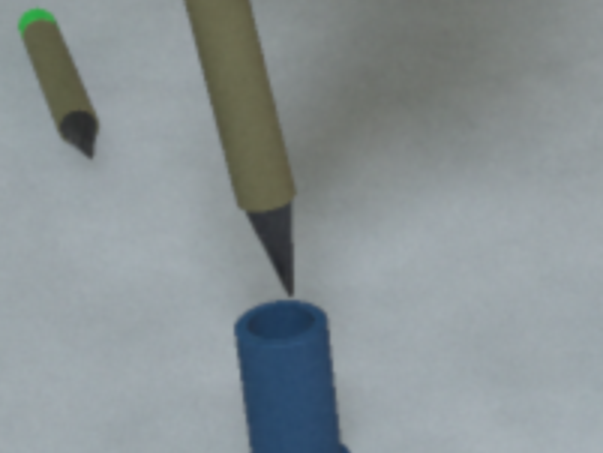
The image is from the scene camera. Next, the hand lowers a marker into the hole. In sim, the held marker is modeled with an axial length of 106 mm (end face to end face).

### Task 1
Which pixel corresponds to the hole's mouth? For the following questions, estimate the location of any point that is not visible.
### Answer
(280, 322)

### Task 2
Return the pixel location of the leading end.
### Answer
(290, 295)

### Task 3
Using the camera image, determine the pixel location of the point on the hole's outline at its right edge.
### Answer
(314, 318)

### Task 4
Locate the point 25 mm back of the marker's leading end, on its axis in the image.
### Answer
(263, 186)

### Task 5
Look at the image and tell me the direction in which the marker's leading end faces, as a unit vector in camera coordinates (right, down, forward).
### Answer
[0.13, 0.86, 0.49]

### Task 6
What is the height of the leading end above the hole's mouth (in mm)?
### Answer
1.5

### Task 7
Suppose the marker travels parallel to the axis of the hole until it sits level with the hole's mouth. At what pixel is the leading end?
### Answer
(291, 301)

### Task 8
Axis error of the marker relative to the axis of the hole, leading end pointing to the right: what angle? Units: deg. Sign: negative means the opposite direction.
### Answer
+7

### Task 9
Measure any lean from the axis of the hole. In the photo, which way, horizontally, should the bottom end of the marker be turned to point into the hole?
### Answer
Left

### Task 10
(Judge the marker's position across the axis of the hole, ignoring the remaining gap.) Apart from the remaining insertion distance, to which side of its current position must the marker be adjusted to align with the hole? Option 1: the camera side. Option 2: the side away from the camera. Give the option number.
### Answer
1

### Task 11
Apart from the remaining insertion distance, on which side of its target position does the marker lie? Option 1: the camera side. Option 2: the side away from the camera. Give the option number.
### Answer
2

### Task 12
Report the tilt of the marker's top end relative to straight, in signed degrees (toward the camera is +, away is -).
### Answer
-3°

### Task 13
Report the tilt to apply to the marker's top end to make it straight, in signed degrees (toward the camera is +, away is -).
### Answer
+3°

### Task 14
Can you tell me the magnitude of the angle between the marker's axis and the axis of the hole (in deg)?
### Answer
7

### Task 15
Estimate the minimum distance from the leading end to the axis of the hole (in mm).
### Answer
8.4
